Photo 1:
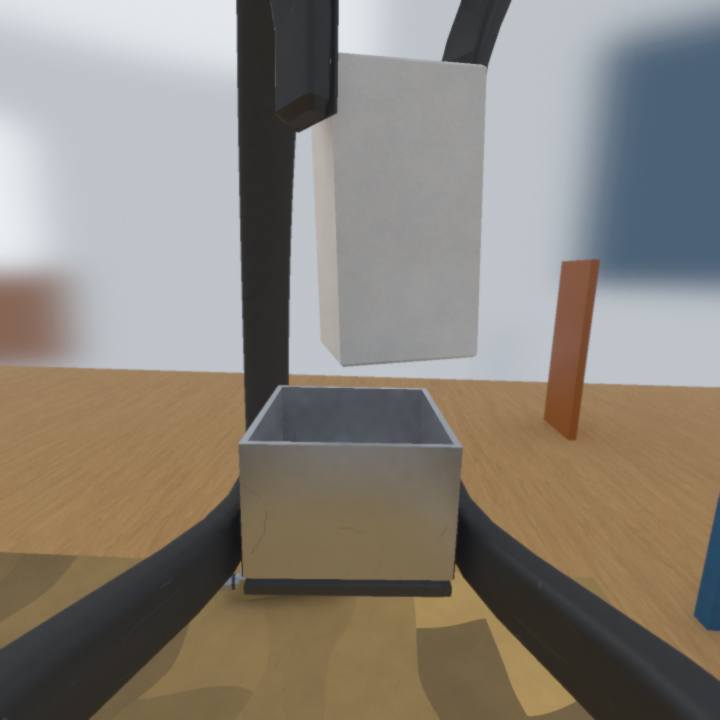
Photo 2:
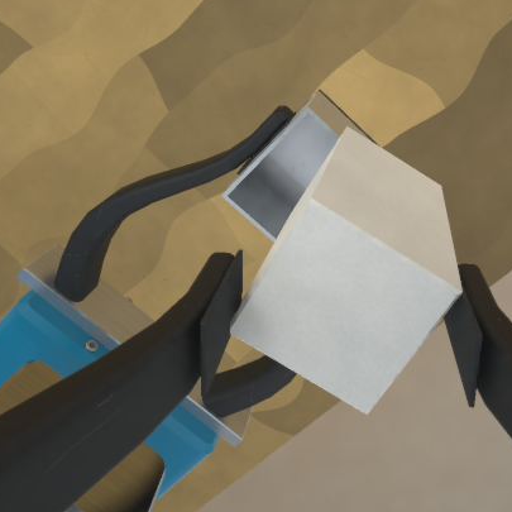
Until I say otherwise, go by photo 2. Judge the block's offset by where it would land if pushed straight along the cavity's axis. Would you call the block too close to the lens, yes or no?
Yes

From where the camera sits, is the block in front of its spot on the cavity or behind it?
in front

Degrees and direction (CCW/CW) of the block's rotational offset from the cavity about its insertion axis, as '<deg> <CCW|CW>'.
12.1 CCW

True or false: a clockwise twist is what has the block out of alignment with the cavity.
False

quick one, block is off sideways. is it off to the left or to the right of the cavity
to the right

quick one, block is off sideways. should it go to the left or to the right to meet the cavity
to the left

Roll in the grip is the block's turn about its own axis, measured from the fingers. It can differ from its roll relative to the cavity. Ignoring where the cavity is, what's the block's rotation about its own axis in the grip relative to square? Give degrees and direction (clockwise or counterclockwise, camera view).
29.1° clockwise

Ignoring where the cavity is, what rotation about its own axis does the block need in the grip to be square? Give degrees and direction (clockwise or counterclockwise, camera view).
29.1° counterclockwise

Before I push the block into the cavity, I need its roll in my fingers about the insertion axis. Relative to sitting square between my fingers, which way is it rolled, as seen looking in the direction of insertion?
Clockwise

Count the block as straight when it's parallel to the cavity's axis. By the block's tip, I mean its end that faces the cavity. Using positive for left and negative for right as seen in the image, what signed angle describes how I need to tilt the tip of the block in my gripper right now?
2.6°
